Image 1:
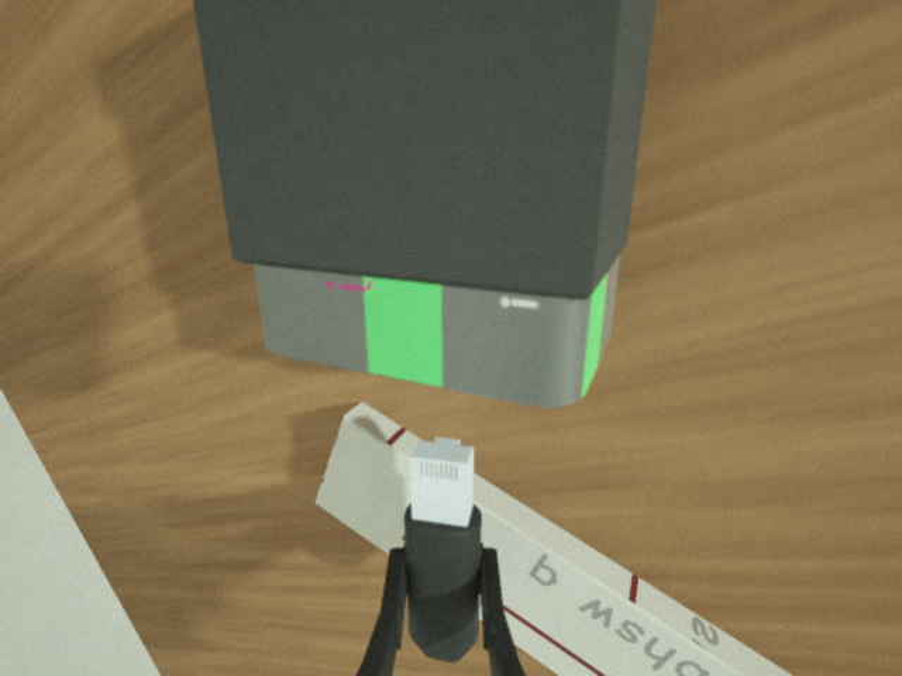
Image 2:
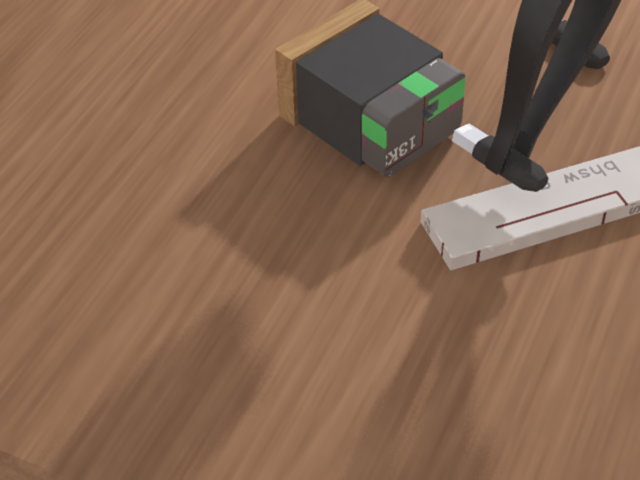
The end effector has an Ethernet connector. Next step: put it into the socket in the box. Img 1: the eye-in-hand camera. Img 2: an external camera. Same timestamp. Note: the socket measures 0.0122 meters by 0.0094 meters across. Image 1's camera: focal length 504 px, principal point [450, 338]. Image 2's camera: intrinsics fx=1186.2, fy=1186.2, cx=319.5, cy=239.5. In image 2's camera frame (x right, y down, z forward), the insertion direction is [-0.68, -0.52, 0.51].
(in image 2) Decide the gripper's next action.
Twist the Ethernet connector 12 degrees counterclockwise, as seen from its back end. Move the Ethernet connector 0.2 cm up in the image and 0.2 cm closer to the camera. Then guide it straight in.
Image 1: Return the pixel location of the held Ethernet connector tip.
[442, 452]
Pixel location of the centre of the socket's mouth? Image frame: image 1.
[436, 358]
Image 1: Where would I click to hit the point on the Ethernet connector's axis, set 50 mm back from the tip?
[443, 634]
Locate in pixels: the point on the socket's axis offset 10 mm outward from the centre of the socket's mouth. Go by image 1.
[436, 407]
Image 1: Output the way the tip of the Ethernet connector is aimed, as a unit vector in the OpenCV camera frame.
[0.00, -0.94, -0.35]
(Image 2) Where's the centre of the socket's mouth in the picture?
[430, 109]
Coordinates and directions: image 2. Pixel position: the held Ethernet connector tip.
[460, 132]
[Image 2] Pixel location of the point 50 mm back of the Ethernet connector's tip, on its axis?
[535, 180]
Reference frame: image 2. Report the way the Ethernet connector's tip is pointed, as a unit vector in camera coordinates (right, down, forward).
[-0.68, -0.52, 0.51]
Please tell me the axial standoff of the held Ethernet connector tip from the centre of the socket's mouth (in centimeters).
2.1 cm
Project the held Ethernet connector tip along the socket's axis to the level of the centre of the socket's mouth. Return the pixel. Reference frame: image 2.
[430, 112]
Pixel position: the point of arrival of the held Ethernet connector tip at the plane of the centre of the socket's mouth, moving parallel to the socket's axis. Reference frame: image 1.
[441, 354]
